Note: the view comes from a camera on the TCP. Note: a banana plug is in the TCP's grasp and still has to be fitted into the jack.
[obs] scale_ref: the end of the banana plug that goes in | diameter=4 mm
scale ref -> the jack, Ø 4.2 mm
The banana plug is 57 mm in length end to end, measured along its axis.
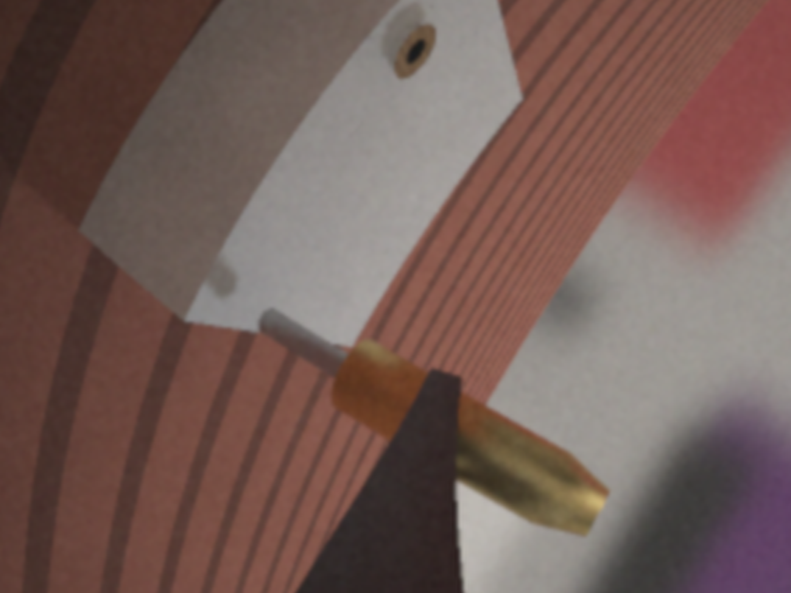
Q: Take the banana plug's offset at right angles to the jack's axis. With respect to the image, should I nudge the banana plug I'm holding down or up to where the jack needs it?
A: up

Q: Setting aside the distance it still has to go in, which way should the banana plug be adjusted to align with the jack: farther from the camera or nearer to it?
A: Nearer

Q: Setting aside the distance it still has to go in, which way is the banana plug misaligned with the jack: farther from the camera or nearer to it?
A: Farther

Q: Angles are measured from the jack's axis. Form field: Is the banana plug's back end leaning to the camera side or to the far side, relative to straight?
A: The back end leans 5° to the camera side.

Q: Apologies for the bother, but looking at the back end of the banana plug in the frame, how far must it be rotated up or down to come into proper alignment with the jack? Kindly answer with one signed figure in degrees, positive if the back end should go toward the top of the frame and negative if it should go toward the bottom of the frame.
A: -4°
